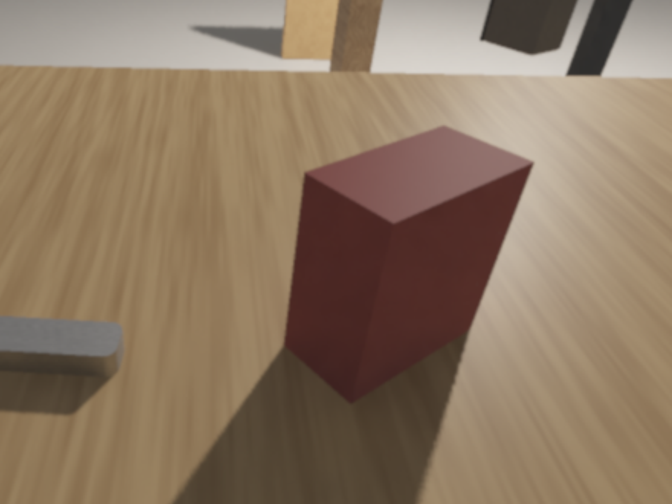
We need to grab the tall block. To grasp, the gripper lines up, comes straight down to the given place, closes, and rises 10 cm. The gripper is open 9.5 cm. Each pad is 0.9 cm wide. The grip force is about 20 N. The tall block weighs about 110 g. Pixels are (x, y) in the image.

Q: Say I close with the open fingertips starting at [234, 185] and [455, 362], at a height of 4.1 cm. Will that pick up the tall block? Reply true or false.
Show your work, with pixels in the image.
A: Way in: clear.
The fingers overlap it by 2.2 cm from their tips.
Width at the pads: 3.1 cm
Once gripped, the pads press on it head-on.
Weight: about 110 g
Center of mass: [398, 261], 2.9 cm horizontally from the middle of where it's gripped
The pads can hold that.
Answer: true
